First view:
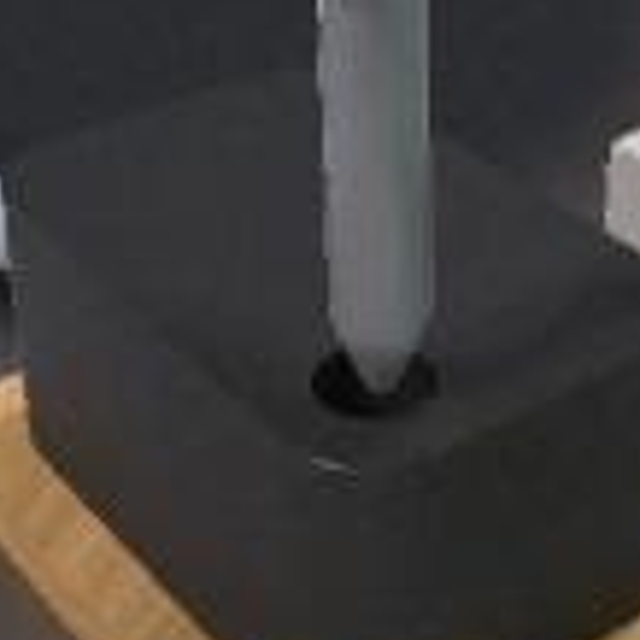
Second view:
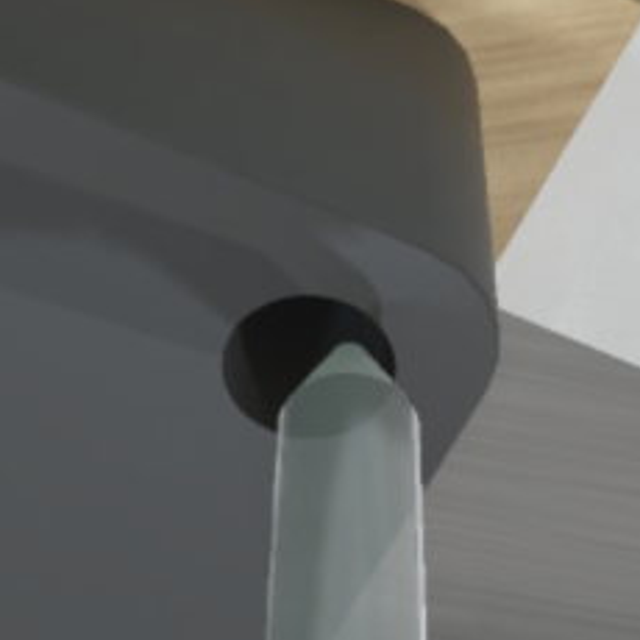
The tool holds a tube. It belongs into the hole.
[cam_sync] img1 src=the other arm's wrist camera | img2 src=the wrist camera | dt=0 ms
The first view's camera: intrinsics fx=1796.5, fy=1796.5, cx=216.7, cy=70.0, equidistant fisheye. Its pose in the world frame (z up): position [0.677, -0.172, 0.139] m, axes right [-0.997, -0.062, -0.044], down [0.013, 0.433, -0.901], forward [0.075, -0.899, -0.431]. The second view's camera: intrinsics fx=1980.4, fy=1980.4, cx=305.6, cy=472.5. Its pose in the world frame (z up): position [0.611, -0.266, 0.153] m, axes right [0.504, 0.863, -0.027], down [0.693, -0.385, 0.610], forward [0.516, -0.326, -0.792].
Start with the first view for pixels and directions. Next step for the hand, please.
Shift the tube 3 mm away from the camera. Then push it straight in.
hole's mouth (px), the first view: [374, 381]
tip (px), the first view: [381, 387]
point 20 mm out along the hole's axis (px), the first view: [373, 191]
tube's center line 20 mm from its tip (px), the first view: [377, 192]
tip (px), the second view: [349, 356]
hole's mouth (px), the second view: [308, 368]
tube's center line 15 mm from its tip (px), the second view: [347, 501]
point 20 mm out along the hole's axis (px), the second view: [300, 560]
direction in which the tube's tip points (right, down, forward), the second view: [0.02, -0.62, 0.78]
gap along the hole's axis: 2 mm
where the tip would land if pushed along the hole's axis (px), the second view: [349, 341]
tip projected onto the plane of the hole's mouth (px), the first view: [380, 403]
